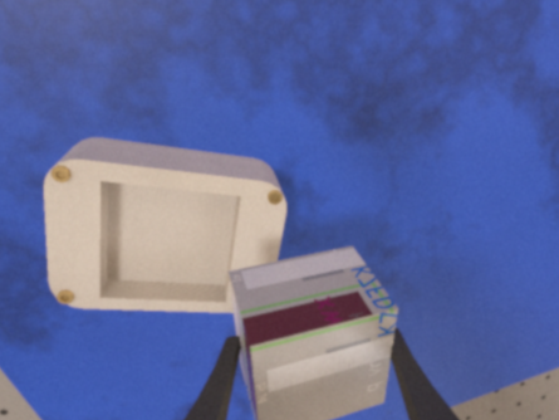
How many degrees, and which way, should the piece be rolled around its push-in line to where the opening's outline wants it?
13° clockwise.

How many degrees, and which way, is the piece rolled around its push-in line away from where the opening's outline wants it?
13° counterclockwise.

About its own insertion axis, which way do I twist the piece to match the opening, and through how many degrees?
Clockwise, through 13 degrees.

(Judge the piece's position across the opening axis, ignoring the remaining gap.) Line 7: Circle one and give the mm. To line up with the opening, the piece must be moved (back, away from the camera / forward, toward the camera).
Forward, toward the camera, 8.1 mm

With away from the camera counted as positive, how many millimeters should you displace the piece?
-8.1 mm

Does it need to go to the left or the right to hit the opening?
left

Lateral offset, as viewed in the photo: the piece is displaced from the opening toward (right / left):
Right

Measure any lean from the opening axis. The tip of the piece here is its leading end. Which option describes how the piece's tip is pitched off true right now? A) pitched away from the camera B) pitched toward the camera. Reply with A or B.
B

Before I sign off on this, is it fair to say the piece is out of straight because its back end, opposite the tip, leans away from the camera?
Yes

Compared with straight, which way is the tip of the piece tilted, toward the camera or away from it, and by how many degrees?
Toward the camera, 6°

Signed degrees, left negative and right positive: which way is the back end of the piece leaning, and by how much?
+7°
